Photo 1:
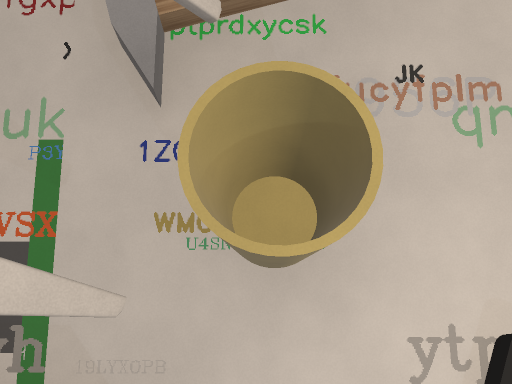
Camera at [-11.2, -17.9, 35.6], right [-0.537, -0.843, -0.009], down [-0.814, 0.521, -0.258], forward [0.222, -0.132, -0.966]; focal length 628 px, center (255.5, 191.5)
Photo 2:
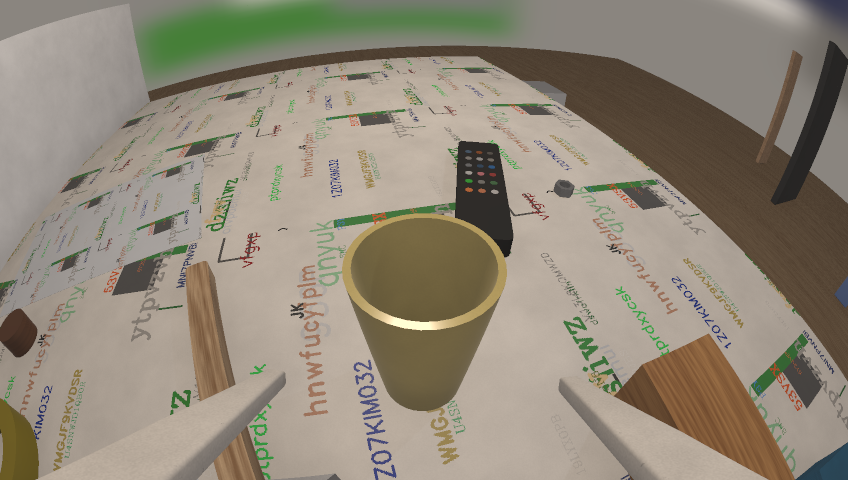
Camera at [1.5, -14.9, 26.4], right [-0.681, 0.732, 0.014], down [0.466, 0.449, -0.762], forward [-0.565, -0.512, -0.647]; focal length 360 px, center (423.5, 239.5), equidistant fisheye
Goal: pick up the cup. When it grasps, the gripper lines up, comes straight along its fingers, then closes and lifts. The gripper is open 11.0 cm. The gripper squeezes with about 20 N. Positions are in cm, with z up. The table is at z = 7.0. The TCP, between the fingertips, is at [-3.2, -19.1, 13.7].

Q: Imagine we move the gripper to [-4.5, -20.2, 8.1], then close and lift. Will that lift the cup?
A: No

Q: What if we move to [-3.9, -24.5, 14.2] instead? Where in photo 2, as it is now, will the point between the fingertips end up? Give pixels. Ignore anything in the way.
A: [346, 296]

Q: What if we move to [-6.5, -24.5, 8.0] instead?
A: [393, 339]
